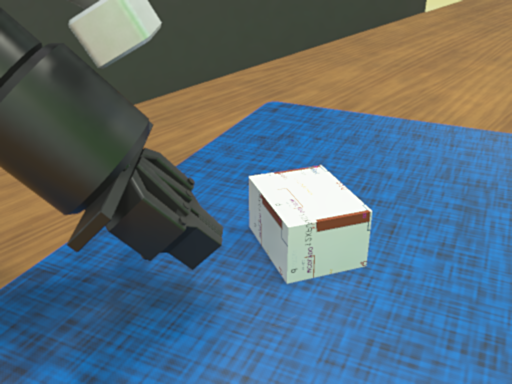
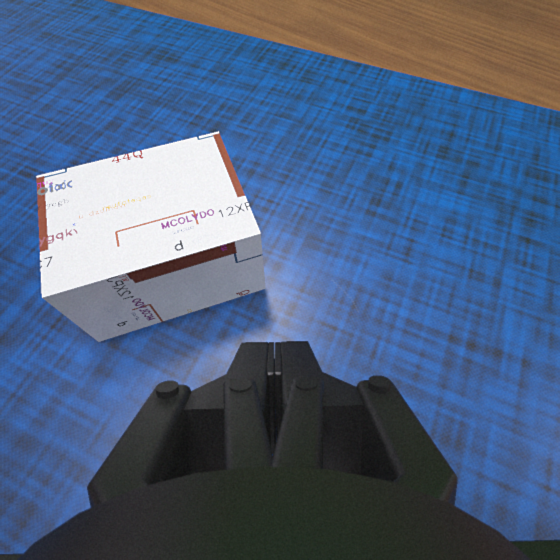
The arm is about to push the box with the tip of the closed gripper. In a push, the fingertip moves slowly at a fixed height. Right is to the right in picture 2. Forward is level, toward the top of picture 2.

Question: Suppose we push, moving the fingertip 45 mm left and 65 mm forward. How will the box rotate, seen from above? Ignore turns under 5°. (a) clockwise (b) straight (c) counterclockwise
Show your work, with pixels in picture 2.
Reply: The push goes from [275, 378] to [157, 205].
In picture 2, it goes mostly up.
The center of mass is at [159, 236]. Projected to the push's height, it's at [152, 222].
The push's line passes right of the center of mass.
Pushing up, right of the center of mass, turns it counterclockwise.
Answer: c

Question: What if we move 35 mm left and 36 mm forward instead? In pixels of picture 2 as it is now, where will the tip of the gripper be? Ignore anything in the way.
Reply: [172, 270]

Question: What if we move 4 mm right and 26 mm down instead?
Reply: [289, 397]
